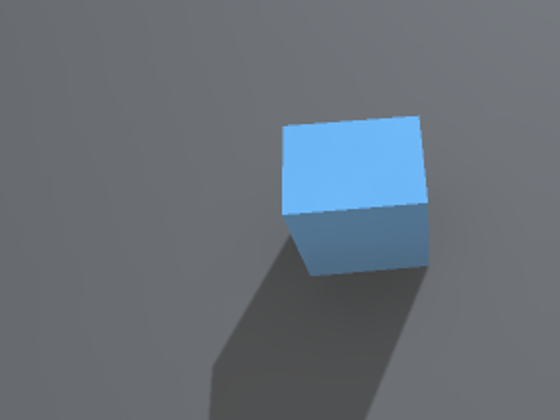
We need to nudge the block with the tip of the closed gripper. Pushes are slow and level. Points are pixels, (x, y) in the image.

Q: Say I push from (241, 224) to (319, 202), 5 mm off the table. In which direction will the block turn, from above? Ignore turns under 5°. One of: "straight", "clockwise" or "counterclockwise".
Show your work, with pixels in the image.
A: In the image, it goes mostly right.
The center of mass is at (361, 201). Projected to the push's height, it's at (366, 225).
The push's line passes above the center of mass.
Pushing right, above the center of mass, turns it clockwise.
Answer: clockwise
